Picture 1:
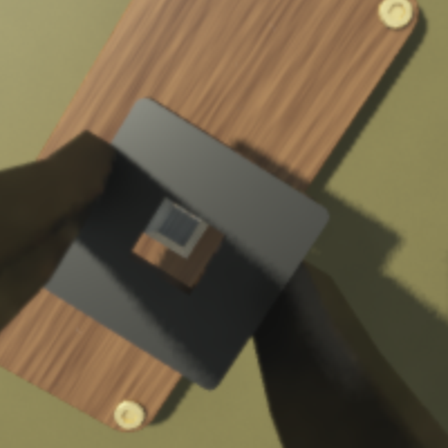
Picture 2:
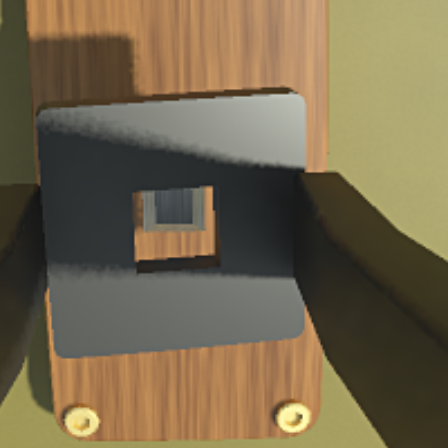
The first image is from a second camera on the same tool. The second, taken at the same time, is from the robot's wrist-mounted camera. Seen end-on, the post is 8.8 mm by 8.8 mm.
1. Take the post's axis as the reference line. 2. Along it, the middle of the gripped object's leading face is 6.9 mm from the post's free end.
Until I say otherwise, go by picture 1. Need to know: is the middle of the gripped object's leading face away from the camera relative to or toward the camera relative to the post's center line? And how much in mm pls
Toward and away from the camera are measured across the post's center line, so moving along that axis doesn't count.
0 mm
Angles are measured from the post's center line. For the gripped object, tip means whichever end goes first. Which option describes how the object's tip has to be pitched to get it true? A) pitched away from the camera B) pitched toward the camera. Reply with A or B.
B
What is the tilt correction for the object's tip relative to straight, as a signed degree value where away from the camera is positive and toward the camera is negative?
-6°
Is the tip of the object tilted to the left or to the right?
The tip is tilted to the right.
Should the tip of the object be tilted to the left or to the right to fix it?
The tip should be tilted to the left.
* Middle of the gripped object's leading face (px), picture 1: (179, 240)
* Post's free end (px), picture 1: (178, 227)
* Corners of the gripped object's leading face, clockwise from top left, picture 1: (144, 92), (329, 208), (213, 383), (36, 271)
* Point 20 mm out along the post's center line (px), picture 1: (185, 263)
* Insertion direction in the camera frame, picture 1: [-0.02, -0.20, 0.98]
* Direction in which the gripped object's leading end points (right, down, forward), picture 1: [0.10, -0.12, 0.99]
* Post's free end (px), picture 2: (173, 206)
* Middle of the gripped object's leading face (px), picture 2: (172, 218)
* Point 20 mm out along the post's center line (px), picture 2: (171, 255)
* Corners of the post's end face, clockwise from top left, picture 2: (154, 188), (192, 187), (192, 223), (155, 224)
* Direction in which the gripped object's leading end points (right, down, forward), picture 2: [-0.09, -0.25, 0.96]
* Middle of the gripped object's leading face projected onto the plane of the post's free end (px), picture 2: (173, 203)
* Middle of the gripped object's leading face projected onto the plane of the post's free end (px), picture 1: (177, 229)
